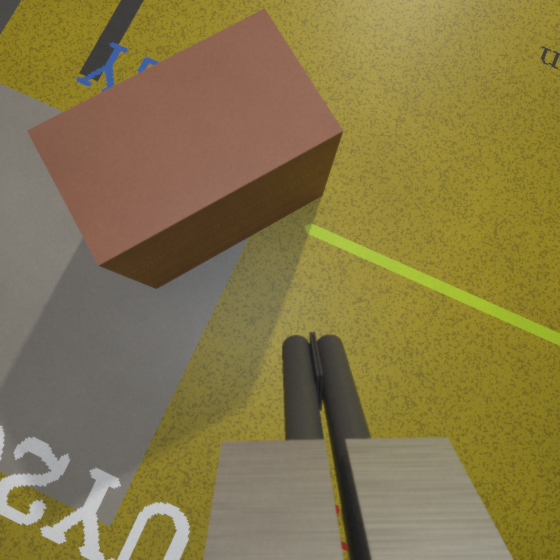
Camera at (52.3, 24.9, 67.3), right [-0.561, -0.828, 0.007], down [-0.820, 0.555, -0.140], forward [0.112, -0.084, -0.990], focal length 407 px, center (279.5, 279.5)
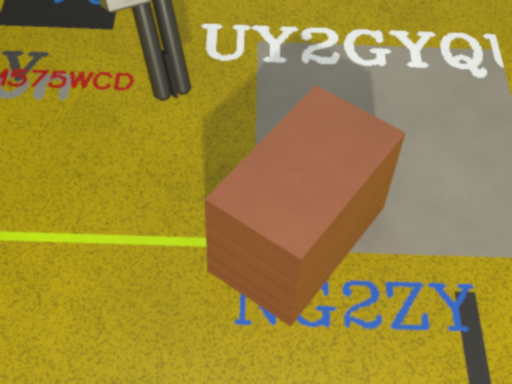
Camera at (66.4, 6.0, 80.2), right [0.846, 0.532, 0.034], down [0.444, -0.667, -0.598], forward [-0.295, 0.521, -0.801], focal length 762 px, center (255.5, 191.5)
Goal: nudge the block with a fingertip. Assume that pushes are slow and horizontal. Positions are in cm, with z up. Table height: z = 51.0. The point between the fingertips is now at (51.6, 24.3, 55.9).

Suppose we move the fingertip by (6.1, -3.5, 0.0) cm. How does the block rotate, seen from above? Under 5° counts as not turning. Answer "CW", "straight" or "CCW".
CCW

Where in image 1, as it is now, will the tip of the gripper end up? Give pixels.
(291, 112)

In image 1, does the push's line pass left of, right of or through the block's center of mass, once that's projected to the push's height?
Right of it
